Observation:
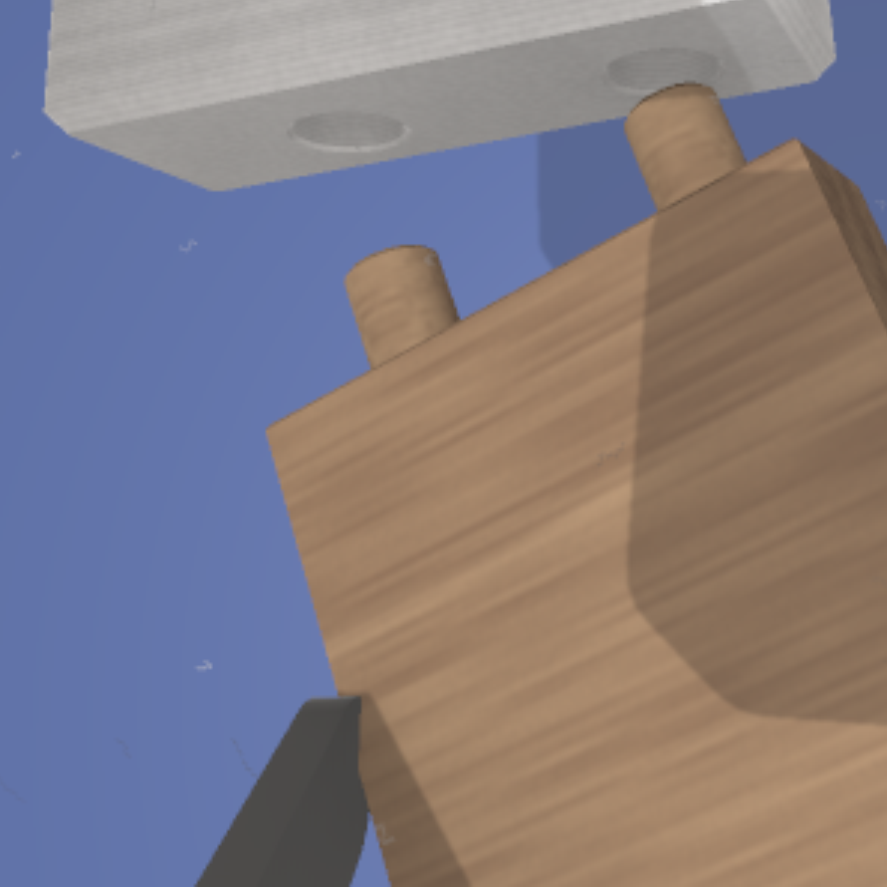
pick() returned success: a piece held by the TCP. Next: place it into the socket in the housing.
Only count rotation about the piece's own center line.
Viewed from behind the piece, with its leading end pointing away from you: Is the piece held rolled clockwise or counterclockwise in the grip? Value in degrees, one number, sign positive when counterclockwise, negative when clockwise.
24
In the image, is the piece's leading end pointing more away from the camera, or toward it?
away
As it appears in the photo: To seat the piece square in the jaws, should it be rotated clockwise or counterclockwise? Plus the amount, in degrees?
clockwise, 24°
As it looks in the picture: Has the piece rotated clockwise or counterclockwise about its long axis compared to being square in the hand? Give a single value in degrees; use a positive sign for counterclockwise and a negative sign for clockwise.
24
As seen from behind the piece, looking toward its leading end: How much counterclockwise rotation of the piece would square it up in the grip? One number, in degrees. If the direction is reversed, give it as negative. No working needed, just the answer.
-24
